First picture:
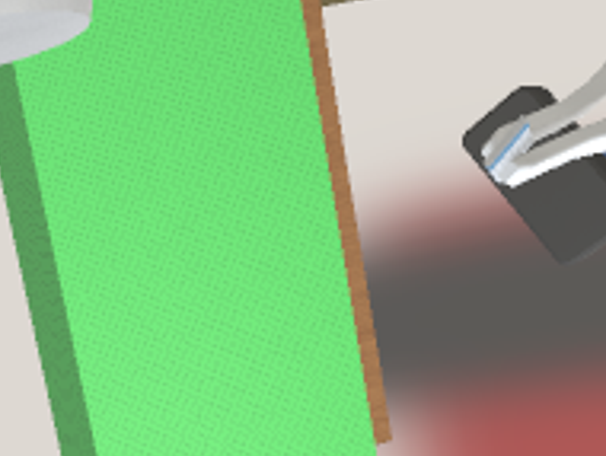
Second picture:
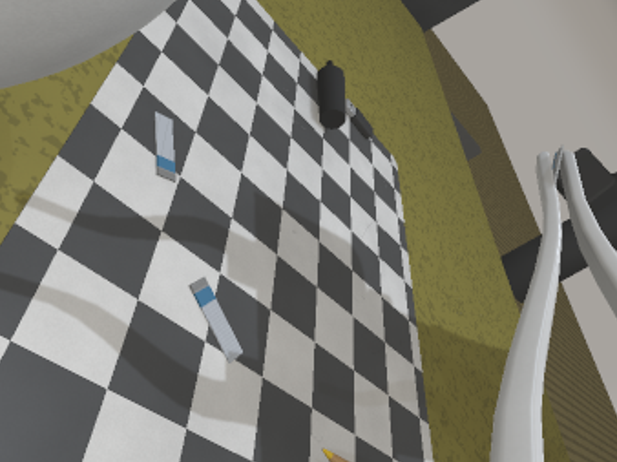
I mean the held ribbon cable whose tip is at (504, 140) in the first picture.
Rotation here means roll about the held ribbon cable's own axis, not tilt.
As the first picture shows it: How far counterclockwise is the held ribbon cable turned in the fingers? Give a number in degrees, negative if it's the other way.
16.6
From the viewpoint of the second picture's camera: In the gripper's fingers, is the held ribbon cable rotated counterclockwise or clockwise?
Clockwise
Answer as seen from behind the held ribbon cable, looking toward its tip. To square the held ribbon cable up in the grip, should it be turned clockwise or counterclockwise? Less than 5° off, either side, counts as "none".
Counterclockwise
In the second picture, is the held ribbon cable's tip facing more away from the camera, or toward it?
Away
